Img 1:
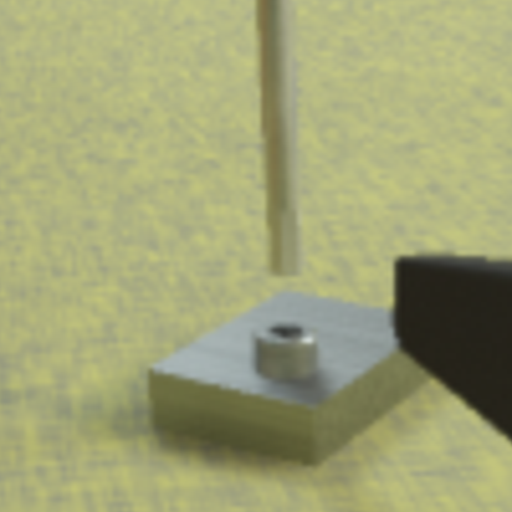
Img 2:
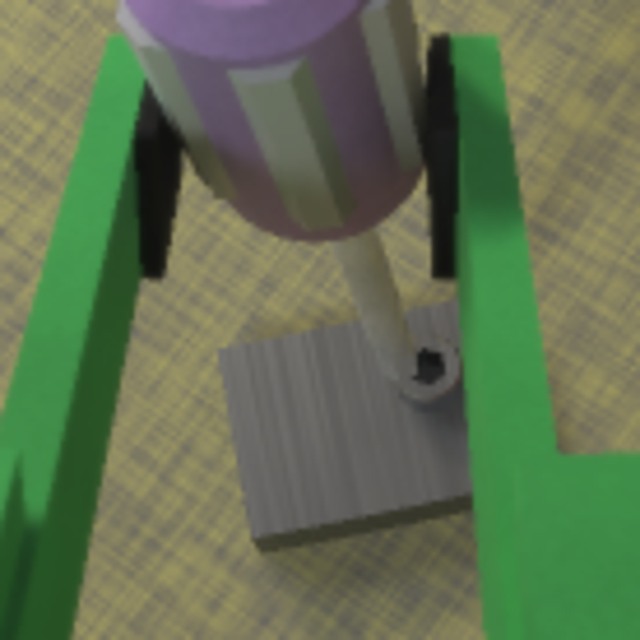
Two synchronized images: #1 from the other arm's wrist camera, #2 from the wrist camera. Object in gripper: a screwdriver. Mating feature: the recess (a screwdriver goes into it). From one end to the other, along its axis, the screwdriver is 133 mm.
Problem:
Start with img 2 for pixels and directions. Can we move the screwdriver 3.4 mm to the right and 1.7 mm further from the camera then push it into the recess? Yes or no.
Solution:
No. Swing the screwdriver's top 2 degrees to the right and 3 degrees further from the camera, pivoting on its leading end. Turn it 11 degrees anticlockwise, as seen from its top. Then make that move, and slide it straight in.
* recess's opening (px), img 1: (285, 330)
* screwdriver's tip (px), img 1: (287, 273)
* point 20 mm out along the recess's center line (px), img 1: (282, 201)
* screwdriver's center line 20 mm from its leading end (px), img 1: (280, 140)
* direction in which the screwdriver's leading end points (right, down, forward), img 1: [0.04, 0.98, 0.21]
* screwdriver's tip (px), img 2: (401, 365)
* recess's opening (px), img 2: (427, 366)
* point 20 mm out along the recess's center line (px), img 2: (418, 318)
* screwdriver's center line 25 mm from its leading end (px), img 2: (382, 313)
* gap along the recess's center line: 7.7 mm
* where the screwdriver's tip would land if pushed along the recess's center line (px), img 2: (404, 382)
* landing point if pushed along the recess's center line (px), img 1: (288, 321)
